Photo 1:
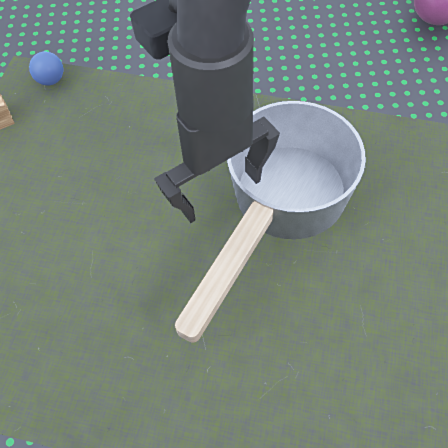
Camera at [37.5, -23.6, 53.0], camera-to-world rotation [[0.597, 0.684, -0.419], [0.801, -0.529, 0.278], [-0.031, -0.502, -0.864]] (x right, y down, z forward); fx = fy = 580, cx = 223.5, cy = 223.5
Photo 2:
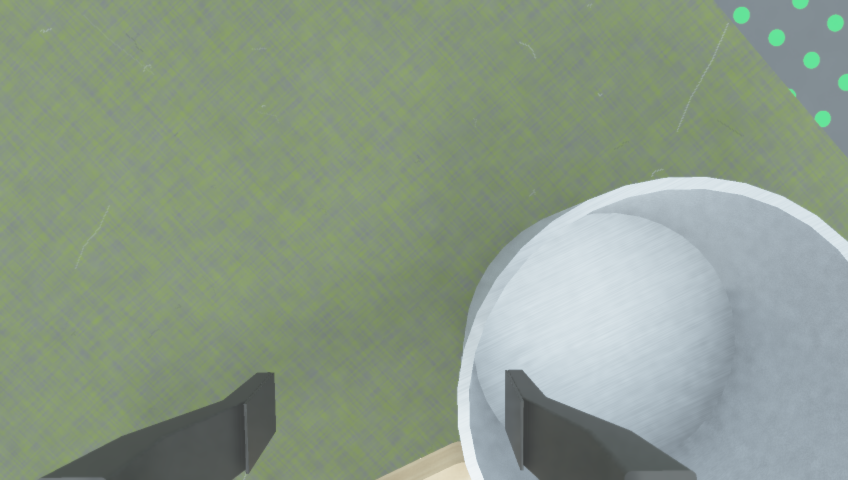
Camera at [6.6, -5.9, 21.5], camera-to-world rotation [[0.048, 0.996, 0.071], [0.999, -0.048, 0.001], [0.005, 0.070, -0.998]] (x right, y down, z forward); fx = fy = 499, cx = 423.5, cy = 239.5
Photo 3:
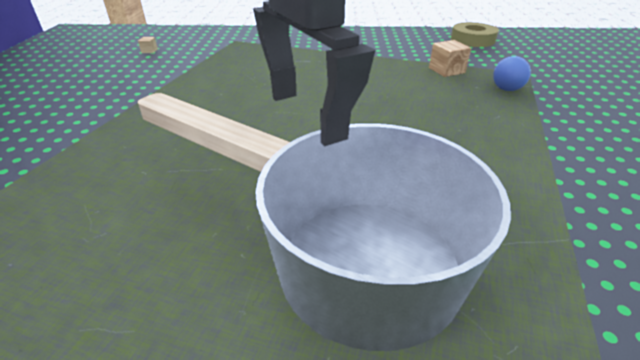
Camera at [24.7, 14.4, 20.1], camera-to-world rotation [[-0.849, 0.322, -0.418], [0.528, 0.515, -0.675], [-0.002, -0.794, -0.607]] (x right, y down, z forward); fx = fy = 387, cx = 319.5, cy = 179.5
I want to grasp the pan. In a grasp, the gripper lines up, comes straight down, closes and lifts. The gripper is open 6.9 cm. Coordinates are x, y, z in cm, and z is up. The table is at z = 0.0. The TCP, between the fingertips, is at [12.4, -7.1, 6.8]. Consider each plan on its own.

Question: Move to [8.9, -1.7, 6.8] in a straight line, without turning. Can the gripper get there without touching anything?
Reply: Yes.

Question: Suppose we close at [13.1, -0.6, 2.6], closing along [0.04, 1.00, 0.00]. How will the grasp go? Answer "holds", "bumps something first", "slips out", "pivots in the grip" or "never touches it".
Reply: bumps something first

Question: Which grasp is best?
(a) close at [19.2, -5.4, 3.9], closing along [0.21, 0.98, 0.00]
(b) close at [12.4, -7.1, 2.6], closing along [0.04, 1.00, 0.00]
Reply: (b)
